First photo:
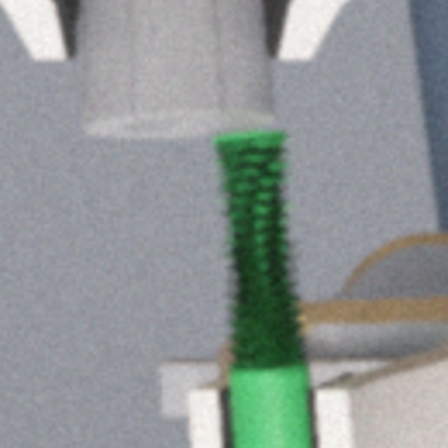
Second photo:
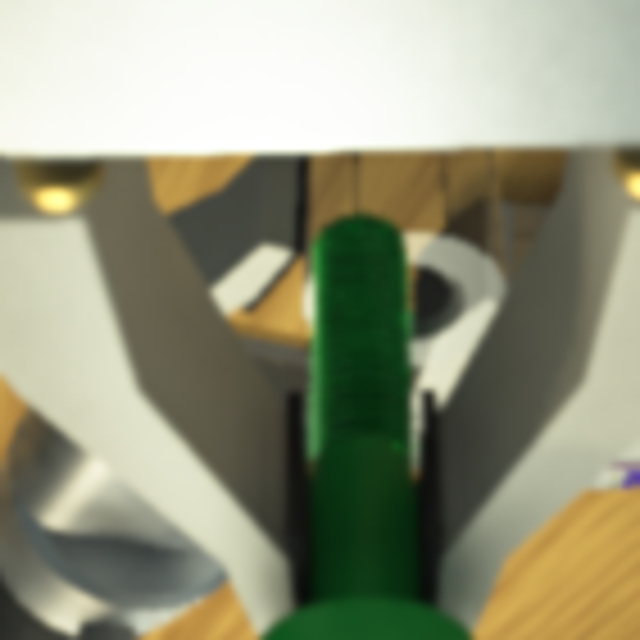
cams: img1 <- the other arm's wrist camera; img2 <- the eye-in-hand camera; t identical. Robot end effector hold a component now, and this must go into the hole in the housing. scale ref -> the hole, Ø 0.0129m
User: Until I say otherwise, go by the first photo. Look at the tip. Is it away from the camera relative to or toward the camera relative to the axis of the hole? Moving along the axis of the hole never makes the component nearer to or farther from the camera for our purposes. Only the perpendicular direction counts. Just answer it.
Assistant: Away
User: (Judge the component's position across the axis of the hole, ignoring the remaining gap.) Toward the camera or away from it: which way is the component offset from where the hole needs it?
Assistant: Away
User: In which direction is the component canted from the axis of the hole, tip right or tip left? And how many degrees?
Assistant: Left, 1°
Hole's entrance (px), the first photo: (179, 125)
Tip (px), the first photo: (249, 135)
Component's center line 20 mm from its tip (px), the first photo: (261, 271)
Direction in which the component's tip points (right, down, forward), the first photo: [-0.07, -0.97, 0.23]
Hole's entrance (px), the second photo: (405, 304)
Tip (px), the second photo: (360, 245)
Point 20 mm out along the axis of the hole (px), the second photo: (410, 429)
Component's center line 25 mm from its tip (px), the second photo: (362, 406)
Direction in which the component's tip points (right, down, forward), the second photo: [-0.01, -0.86, 0.51]
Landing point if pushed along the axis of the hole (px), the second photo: (360, 239)
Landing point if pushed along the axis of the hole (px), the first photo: (249, 129)
